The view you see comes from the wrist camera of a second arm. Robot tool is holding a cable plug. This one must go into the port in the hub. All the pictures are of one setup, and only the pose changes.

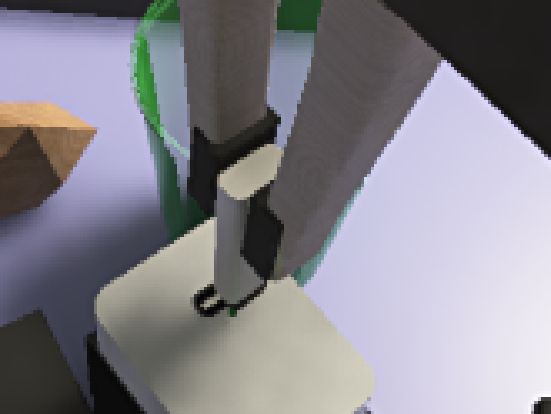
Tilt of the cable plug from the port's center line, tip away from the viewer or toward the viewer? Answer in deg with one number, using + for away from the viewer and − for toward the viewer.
-3
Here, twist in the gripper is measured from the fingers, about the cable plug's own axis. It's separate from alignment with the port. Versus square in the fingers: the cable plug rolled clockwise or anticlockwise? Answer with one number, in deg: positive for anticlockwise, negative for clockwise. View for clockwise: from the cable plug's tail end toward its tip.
3
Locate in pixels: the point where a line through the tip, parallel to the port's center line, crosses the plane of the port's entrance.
[244, 298]
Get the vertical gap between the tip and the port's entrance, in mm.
2.2 mm

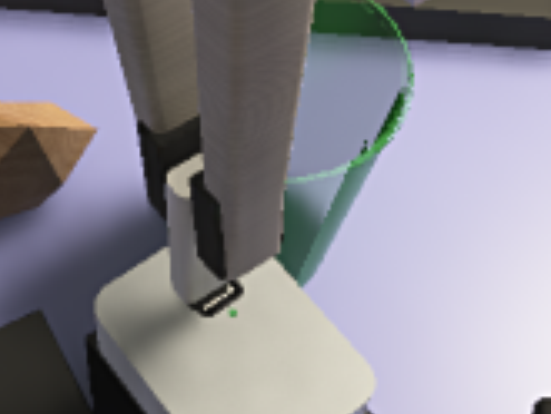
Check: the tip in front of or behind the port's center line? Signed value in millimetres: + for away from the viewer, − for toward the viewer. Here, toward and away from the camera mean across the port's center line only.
-2.5
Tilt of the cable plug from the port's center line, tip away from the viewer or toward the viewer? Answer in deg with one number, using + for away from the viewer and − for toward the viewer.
-3
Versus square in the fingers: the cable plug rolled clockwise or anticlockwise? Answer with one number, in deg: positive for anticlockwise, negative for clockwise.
0
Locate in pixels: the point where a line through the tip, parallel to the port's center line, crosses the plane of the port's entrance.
[205, 304]
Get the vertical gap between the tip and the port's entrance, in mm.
5.1 mm

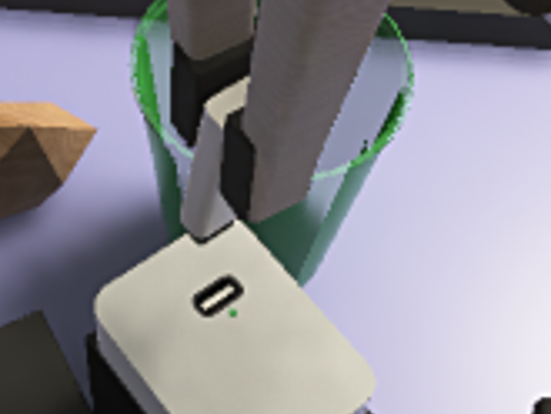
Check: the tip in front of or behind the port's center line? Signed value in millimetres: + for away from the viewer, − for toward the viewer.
2.9
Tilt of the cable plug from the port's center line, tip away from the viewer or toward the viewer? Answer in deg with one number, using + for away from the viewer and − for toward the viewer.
0
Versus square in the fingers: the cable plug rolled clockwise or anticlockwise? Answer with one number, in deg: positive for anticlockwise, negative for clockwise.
9
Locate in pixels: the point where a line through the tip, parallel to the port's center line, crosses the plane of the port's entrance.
[205, 283]
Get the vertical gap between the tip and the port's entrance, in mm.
24.9 mm

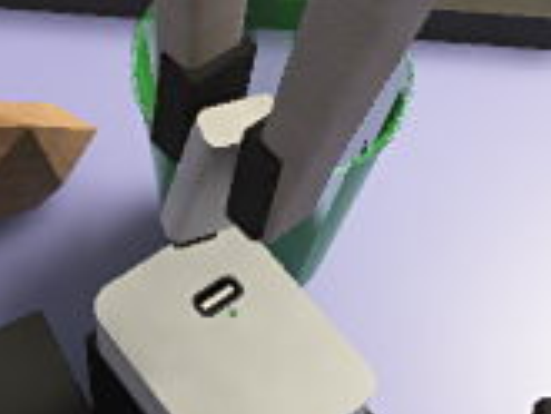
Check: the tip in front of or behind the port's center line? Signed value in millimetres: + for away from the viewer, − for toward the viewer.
-2.2
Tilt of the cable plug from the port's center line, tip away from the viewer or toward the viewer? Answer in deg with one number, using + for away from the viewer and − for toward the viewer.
5
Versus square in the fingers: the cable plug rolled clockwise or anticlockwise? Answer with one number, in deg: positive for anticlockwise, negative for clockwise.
-18
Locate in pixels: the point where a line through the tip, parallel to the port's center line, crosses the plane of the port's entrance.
[188, 301]
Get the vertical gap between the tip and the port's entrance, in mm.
30.5 mm

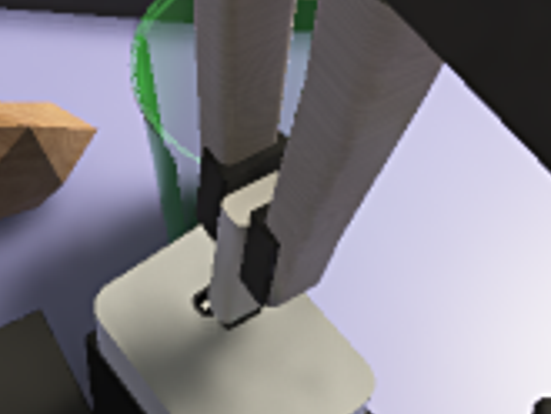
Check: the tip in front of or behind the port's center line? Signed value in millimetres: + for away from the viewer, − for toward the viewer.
-5.0
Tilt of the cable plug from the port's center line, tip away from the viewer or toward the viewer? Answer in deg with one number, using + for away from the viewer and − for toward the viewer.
-2
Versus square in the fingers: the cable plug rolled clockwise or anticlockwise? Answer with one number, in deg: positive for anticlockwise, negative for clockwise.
0
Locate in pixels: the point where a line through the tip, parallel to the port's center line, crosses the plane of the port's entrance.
[239, 318]
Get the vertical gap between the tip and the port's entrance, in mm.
2.6 mm

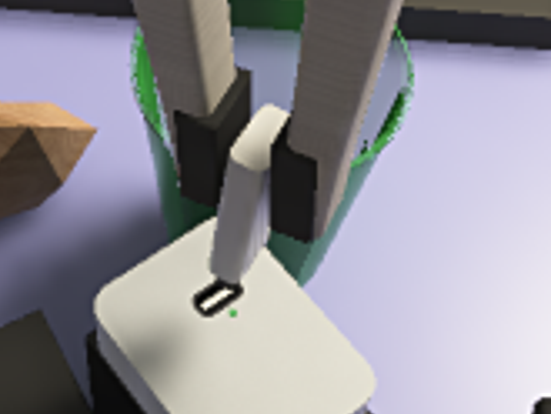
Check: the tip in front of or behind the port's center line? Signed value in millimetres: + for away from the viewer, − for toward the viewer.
-3.3
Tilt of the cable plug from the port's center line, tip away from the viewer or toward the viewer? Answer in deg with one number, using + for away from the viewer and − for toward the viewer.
-3
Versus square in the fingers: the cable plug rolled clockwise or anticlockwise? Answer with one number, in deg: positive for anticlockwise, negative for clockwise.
-3
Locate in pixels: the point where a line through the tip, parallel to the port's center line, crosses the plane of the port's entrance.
[228, 310]
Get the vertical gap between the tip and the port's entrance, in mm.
19.0 mm

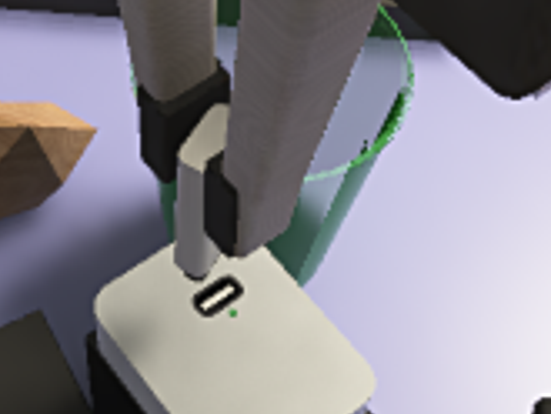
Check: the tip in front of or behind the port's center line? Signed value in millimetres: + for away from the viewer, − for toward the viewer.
-1.5
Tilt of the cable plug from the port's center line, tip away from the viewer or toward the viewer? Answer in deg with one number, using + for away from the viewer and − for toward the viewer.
0
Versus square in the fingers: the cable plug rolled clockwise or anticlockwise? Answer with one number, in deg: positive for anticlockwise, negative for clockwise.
22
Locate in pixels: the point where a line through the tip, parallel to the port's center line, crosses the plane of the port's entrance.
[200, 299]
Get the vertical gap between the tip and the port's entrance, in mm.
17.8 mm

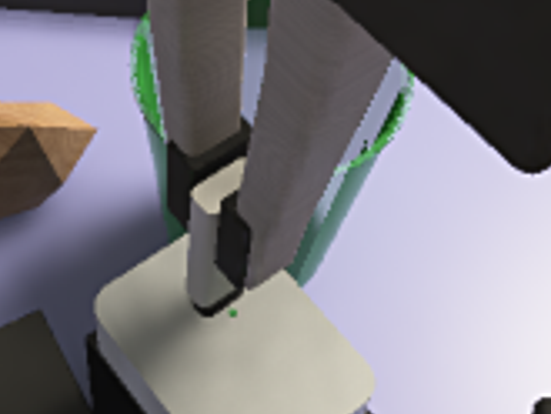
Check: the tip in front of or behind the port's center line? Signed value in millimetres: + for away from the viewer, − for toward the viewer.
0.0
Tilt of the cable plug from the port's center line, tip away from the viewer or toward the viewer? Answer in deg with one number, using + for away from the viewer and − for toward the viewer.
0
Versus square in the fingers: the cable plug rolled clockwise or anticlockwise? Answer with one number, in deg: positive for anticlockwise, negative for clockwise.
0
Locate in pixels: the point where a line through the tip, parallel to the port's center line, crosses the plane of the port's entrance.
[217, 295]
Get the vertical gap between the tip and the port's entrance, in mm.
0.2 mm
